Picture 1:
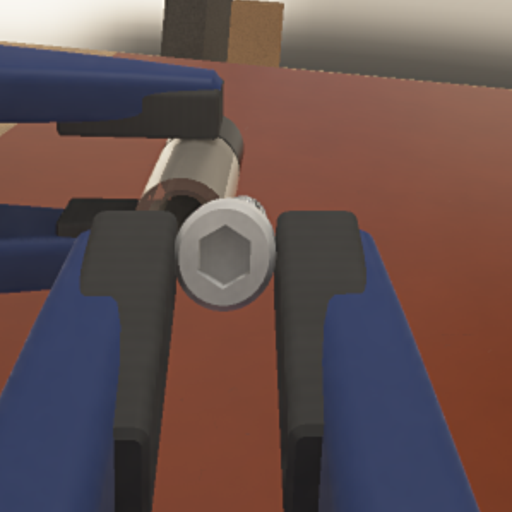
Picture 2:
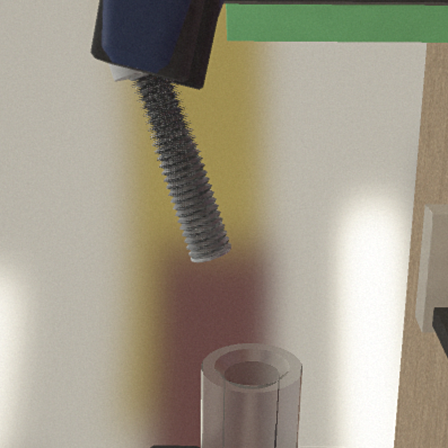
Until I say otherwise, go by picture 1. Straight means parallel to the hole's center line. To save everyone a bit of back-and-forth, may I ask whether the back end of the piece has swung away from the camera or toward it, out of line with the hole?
Toward
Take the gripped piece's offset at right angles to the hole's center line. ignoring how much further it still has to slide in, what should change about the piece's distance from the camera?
make it farther
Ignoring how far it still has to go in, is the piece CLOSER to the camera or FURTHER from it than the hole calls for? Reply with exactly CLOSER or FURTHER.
CLOSER
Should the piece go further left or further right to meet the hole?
left
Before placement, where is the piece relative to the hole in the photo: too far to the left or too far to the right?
It's too far to the right.
